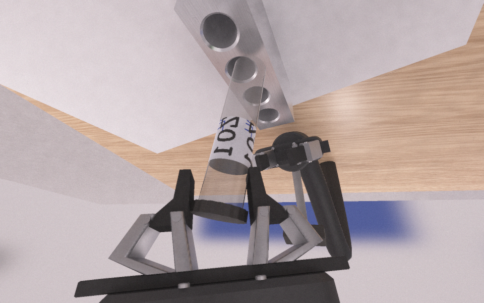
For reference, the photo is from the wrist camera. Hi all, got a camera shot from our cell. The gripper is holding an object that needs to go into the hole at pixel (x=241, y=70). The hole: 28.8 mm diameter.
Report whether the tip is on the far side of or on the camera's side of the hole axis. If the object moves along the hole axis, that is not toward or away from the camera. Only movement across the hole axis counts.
Camera's side

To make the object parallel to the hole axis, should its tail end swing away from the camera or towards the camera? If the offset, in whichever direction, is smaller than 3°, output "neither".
neither

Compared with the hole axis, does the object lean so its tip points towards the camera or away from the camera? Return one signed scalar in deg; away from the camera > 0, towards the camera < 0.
-0.8

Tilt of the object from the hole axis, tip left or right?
Right

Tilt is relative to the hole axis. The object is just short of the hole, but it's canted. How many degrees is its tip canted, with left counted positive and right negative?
-8.8°
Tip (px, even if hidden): (250, 68)
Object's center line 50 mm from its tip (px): (240, 114)
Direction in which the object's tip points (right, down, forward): [0.17, -0.89, 0.43]
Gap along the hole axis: 17.4 mm
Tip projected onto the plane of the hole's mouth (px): (250, 55)
